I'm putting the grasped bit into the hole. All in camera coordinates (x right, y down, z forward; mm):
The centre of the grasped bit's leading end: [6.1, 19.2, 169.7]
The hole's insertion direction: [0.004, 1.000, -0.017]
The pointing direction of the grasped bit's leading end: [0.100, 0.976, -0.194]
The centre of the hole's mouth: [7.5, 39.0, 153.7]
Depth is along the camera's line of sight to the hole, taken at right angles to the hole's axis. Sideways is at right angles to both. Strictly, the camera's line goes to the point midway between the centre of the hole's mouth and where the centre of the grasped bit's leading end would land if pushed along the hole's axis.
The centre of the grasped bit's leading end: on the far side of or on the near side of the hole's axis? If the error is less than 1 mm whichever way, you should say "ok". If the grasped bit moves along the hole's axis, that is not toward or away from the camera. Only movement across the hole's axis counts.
far side

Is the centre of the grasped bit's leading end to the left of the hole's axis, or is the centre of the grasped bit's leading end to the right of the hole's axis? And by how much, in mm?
left, 2 mm

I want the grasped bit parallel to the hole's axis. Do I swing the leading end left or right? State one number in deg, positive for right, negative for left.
-6

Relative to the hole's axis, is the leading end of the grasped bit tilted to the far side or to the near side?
near side
